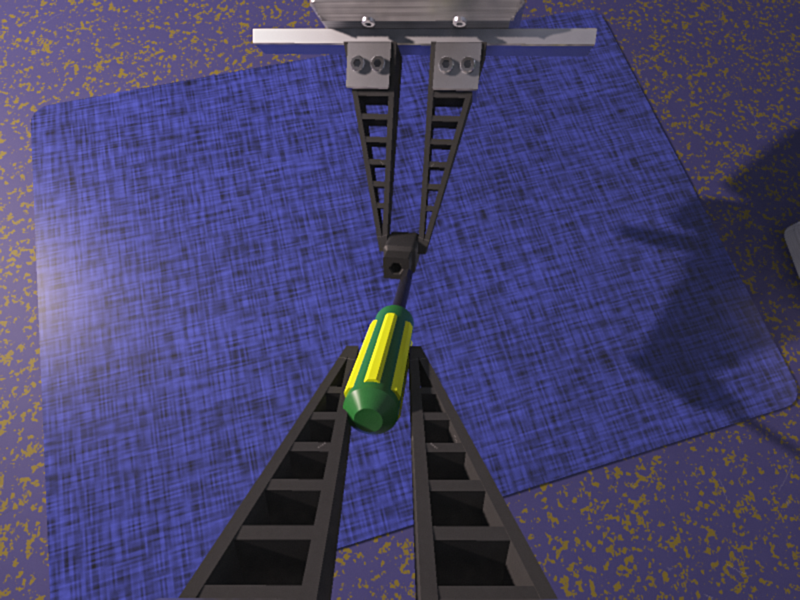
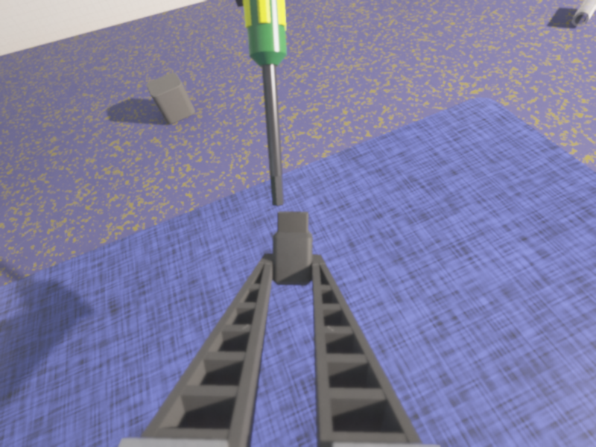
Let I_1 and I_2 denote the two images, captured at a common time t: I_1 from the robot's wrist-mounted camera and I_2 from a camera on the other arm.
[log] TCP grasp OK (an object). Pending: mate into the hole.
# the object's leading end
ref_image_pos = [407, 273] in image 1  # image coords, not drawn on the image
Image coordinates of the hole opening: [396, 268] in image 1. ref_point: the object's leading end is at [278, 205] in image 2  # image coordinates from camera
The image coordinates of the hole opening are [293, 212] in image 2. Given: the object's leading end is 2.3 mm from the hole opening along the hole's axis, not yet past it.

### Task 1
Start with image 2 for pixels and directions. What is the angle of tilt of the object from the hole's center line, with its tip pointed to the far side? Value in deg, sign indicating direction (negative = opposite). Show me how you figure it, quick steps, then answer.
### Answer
Tip at [278, 205]
50 mm back along its center line: [267, 41]
If it were straight, that would be at [279, 50]
The difference has a component of 11.5 px to the near side
At about 1.43 px/mm, that's 11.5 / 1.43 = 8.0 mm
Its rear end leans asin(8.0 / 50) = 9° that way, so its tip points to the far side
Answer: 9
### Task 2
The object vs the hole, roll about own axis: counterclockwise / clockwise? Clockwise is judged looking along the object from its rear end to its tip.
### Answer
Counterclockwise
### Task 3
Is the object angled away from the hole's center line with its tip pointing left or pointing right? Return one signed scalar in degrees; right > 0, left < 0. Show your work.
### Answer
Tip at [278, 205]
50 mm back along its center line: [267, 41]
If it were straight, that would be at [279, 50]
The difference has a component of 11.4 px left
At about 3.22 px/mm, that's 11.4 / 3.22 = 3.5 mm
Its rear end leans asin(3.5 / 50) = 4° that way, so its tip points right
Answer: 4
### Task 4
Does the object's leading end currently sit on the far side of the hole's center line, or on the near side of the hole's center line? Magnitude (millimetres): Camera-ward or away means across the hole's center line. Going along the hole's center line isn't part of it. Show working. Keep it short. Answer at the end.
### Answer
Image 2: tip at [278, 205], hole at [293, 212]
Image 1: tip at [407, 273], hole at [396, 268]
Let g be the gap along the axis, d the offset away from image 2's camera, and s the offset to the right in image 2
s ≈ -5.0 mm
In image 2 it looks 2.3 mm out along the axis: 1.0 g + 0.06 d = 2.3
In image 1 it looks 0.1 mm out along the axis: 0.48 g + 0.81 d + 0.32 s = 0.1
Solving: g = 2.3 mm, d = 0.8 mm
Answer: Far side, 0.8 mm
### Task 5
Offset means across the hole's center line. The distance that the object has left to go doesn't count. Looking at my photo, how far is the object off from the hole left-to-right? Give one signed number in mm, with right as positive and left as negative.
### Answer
-5.0 mm
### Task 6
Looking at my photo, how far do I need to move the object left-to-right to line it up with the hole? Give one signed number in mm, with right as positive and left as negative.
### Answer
+5.0 mm
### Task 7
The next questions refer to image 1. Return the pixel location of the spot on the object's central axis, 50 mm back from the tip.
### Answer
[392, 328]
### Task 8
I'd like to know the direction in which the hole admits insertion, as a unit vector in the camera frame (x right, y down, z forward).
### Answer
[0.17, -0.51, 0.84]
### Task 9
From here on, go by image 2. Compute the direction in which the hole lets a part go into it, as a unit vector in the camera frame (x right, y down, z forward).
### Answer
[-0.01, 1.00, 0.10]
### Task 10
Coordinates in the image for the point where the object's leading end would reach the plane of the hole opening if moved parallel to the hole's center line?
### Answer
[278, 211]
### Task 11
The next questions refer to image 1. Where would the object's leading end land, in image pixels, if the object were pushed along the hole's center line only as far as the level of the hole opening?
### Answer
[408, 270]
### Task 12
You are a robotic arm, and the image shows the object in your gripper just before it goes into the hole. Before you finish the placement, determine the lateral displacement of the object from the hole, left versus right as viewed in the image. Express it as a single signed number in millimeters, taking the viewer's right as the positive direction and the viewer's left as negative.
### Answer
+5.0 mm
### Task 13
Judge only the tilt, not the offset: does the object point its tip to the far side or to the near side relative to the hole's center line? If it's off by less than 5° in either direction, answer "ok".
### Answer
Far side
